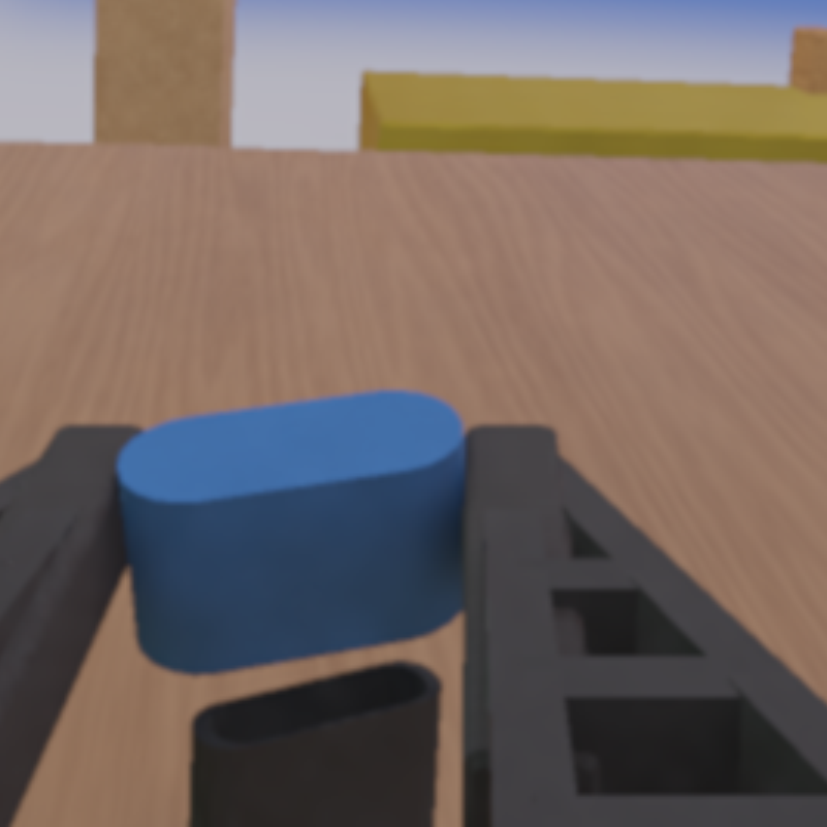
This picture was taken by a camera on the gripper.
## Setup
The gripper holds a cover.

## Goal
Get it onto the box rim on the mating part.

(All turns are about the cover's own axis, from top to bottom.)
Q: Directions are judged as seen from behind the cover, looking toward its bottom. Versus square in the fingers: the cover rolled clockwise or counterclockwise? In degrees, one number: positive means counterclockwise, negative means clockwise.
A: +14
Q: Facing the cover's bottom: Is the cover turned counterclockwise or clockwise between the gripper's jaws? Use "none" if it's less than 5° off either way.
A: clockwise
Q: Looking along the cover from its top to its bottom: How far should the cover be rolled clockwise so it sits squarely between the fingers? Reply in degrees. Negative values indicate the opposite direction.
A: +14
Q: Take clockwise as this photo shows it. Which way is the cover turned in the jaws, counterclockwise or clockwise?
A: counterclockwise
